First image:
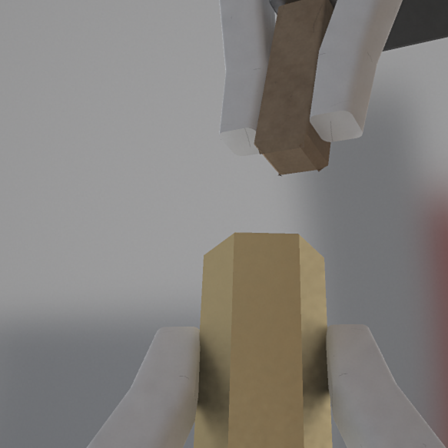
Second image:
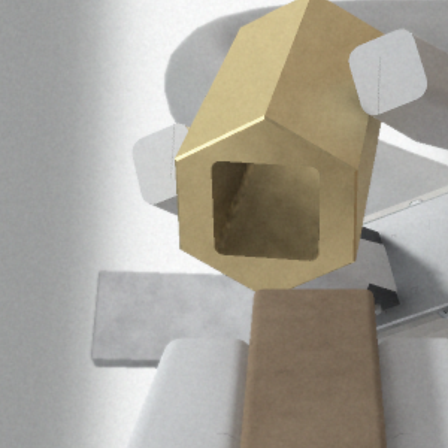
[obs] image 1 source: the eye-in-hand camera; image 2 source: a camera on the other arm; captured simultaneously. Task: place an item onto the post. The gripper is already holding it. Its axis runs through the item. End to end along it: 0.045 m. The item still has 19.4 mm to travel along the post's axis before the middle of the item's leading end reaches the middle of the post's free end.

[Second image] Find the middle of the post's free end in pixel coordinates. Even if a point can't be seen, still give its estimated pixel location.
(313, 331)
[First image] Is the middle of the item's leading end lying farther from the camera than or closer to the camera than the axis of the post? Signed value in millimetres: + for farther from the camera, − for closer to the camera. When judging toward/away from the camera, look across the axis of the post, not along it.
7.2
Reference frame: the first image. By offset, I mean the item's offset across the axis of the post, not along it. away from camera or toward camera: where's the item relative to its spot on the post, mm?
away from camera, 7.2 mm
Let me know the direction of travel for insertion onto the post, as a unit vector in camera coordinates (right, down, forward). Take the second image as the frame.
[0.00, 0.40, -0.91]
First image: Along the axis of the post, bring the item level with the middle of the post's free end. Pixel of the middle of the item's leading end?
(276, 177)
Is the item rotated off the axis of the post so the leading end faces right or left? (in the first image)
left
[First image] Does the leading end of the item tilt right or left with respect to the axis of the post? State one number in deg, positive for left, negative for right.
8
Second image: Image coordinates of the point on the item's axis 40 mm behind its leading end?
(308, 82)
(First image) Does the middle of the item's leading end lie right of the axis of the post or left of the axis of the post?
left
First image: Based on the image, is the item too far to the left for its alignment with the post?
Yes
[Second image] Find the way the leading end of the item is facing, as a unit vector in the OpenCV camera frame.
[-0.13, 0.45, -0.88]
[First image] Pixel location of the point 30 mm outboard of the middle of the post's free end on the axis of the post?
(271, 292)
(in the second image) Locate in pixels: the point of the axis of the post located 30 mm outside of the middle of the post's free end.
(313, 210)
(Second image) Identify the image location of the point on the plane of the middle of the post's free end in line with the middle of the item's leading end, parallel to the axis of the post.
(259, 291)
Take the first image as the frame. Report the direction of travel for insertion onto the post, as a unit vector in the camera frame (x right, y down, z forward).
[0.14, -0.88, 0.45]
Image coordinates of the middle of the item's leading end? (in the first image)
(264, 255)
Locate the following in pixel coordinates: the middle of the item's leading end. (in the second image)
(265, 211)
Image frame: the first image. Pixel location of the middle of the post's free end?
(290, 161)
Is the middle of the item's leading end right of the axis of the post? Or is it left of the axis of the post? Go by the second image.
left
